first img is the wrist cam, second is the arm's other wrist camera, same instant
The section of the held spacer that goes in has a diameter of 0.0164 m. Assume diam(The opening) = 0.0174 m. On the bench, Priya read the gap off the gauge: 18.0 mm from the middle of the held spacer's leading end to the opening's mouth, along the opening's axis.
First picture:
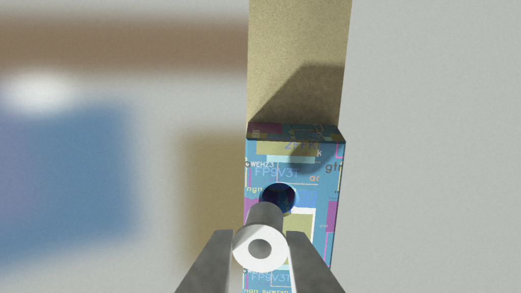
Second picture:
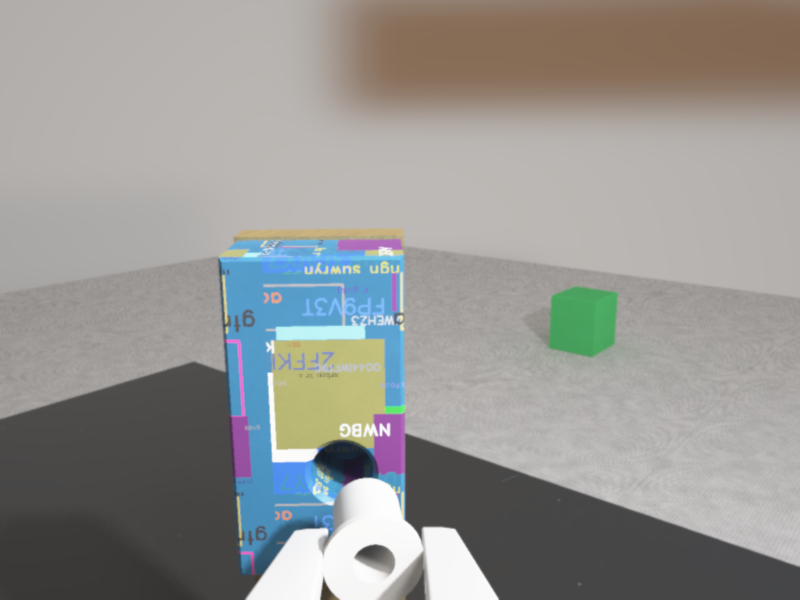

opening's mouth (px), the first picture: (278, 199)
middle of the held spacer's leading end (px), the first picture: (265, 217)
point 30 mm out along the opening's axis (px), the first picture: (281, 234)
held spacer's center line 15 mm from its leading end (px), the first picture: (261, 236)
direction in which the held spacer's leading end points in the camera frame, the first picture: [0.10, -0.35, 0.93]
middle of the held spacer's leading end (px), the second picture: (365, 508)
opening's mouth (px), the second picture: (341, 473)
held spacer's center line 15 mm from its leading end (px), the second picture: (370, 542)
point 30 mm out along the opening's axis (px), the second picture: (335, 535)
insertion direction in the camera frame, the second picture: [-0.03, -0.24, 0.97]
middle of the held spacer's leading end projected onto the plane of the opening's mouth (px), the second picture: (366, 474)
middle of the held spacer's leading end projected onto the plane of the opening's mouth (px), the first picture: (265, 198)
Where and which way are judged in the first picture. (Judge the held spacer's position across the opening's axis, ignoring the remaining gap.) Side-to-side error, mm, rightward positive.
-6.8 mm
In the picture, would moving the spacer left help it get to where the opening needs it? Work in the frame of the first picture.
No
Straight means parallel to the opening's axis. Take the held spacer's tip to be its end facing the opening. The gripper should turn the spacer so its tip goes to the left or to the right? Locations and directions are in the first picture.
So the tip goes to the left.
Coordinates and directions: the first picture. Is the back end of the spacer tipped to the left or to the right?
left
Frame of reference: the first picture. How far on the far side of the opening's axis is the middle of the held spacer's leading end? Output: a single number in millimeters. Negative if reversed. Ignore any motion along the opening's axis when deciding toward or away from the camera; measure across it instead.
-0.9
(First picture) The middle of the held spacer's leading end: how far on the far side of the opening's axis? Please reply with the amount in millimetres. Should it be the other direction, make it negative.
-0.9
